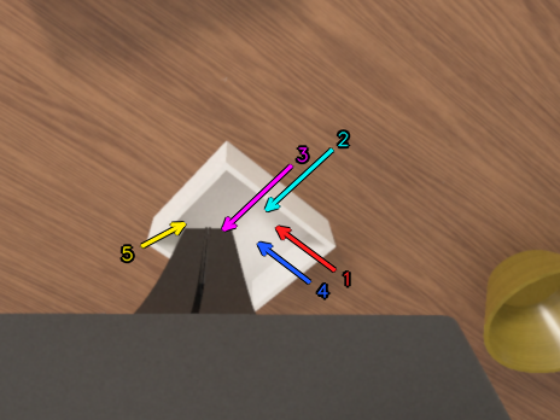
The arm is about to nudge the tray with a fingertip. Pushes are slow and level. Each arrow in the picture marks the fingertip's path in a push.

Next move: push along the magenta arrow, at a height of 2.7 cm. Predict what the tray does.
It slides, and turns counterclockwise by about 25° (seen from above).
